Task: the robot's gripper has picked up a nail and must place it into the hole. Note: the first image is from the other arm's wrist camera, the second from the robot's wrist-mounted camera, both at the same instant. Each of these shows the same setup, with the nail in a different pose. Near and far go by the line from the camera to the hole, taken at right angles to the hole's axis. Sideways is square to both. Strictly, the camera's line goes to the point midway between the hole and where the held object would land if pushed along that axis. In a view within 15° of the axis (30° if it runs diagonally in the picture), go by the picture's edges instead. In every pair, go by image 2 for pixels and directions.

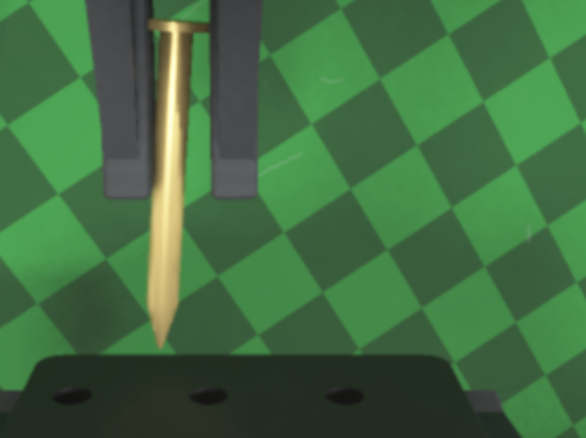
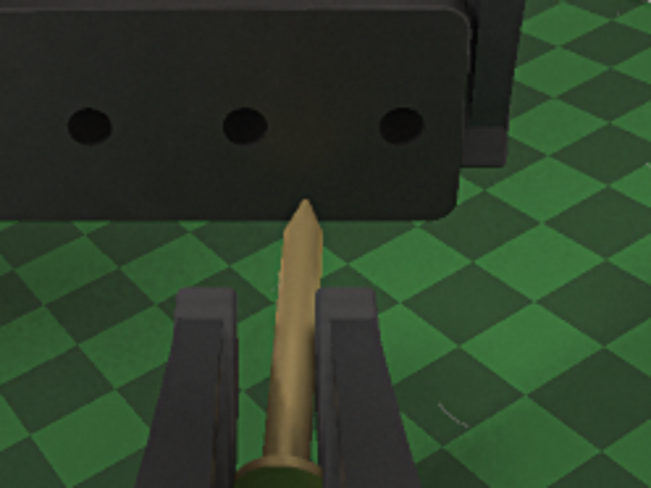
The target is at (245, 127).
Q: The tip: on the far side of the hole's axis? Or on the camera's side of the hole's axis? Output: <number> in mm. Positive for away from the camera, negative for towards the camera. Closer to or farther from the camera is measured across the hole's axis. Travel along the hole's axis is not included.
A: +7.1
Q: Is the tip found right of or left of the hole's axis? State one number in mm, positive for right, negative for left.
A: +6.1
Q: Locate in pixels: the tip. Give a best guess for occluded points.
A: (306, 201)
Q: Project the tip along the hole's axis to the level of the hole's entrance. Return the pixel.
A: (305, 184)
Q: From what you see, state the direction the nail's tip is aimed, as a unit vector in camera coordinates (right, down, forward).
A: [0.10, -0.51, 0.86]

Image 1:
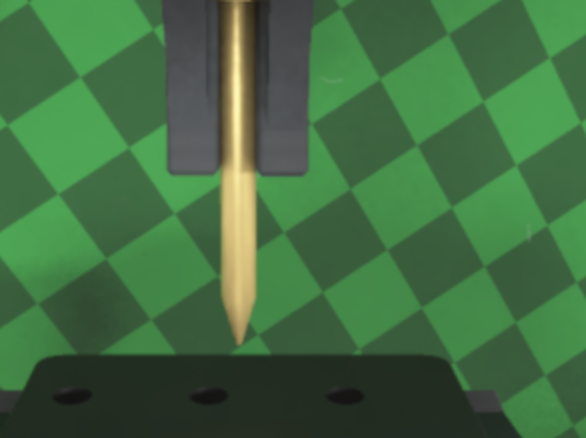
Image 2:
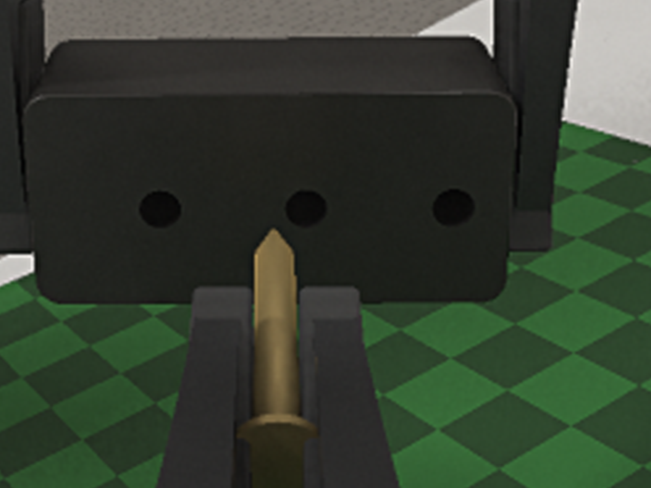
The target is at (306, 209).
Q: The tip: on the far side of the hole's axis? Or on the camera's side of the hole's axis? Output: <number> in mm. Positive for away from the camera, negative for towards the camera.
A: -0.9
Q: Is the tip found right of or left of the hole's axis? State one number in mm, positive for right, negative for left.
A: -3.5
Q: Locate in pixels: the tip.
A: (273, 231)
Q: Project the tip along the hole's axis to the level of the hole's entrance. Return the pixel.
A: (273, 202)
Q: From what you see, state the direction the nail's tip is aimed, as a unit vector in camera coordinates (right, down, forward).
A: [0.03, -0.34, 0.94]

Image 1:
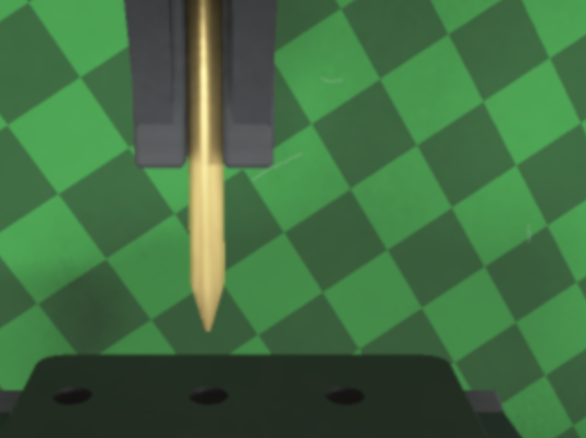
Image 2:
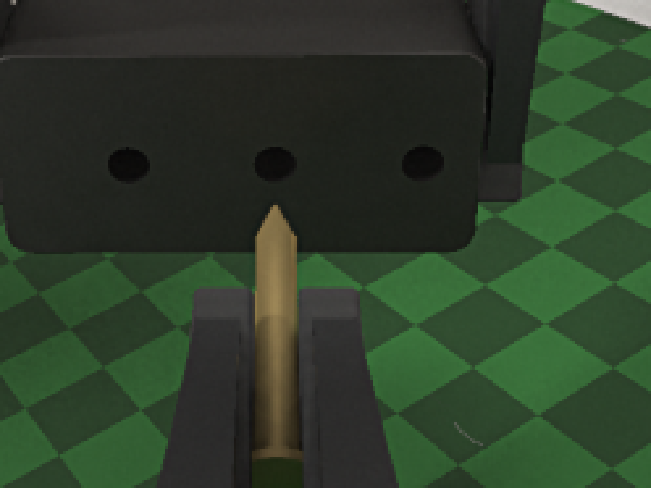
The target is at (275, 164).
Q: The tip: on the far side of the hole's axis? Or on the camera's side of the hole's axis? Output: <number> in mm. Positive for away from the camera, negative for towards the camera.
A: 0.0
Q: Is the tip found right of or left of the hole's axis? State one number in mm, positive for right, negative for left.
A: 0.0
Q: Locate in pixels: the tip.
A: (275, 207)
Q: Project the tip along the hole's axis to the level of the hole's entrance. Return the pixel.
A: (275, 164)
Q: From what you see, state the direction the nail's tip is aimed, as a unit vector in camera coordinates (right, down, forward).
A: [0.03, -0.47, 0.88]

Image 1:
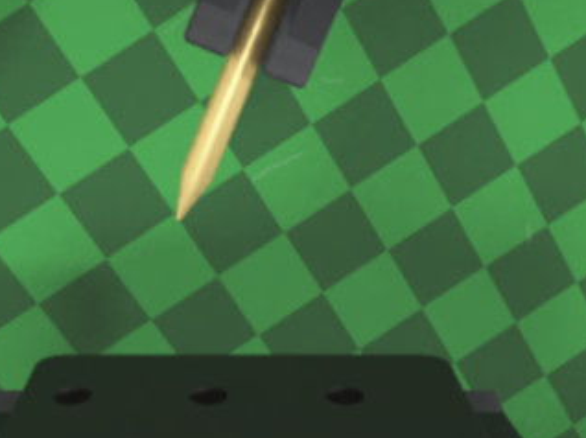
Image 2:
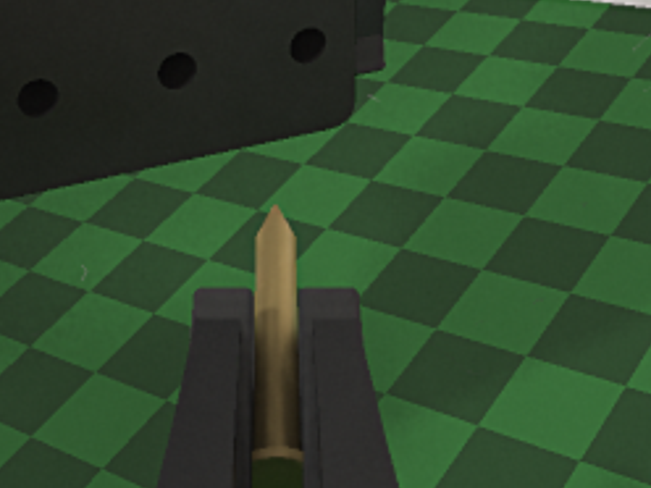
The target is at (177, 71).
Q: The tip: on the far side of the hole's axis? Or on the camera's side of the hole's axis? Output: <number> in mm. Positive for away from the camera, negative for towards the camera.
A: +8.2
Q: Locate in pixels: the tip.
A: (275, 207)
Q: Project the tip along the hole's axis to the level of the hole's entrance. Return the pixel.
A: (210, 122)
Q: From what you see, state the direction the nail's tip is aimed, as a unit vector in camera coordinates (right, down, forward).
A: [0.03, -0.47, 0.88]
